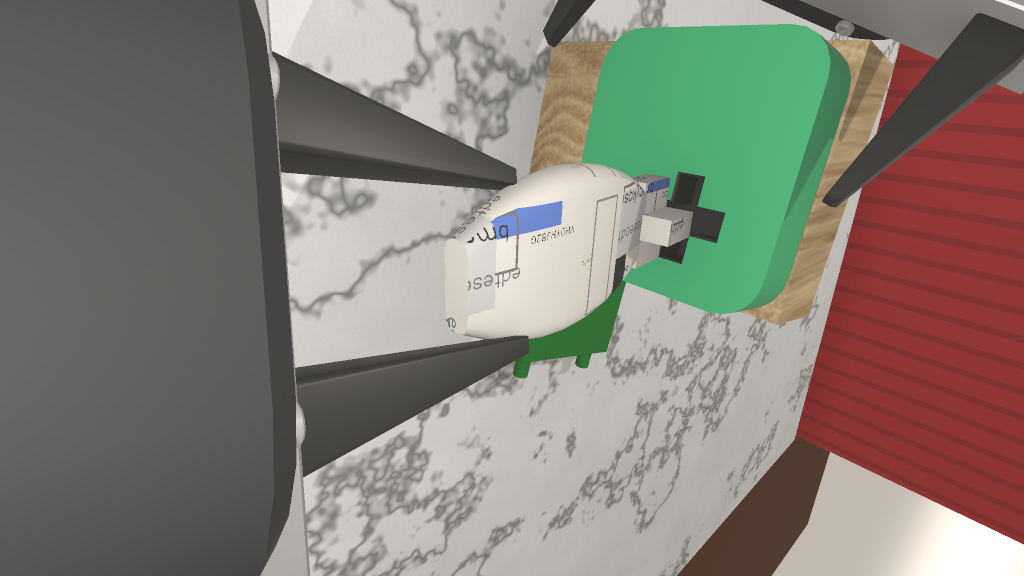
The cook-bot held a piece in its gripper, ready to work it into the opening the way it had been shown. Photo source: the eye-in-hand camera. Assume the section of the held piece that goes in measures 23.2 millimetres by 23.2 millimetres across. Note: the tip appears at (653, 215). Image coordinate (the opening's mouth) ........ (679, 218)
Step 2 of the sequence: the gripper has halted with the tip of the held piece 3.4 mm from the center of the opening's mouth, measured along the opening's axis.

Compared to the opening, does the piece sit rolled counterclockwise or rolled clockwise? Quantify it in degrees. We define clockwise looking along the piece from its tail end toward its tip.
1° counterclockwise
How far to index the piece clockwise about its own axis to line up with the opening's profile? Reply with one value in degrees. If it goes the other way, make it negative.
1
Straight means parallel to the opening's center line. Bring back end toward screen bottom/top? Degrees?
Toward screen top, 12°
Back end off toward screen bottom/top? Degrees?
Toward screen bottom, 12°
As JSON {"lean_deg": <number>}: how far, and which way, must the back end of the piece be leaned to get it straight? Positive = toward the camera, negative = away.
{"lean_deg": -5}
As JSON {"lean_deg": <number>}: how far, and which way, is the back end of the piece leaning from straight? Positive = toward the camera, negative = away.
{"lean_deg": 5}
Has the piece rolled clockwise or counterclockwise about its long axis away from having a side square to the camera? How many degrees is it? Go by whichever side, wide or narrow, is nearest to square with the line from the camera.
30° clockwise
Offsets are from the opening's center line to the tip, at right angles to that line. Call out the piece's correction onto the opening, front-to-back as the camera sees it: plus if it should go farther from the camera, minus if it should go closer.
-6.3 mm
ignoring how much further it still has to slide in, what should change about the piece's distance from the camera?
make it closer
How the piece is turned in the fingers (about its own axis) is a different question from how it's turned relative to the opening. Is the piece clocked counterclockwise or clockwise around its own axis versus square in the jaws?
clockwise
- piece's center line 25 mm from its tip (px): (607, 232)
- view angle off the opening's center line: 28°
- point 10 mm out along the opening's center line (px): (661, 216)
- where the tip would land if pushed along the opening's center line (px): (660, 216)
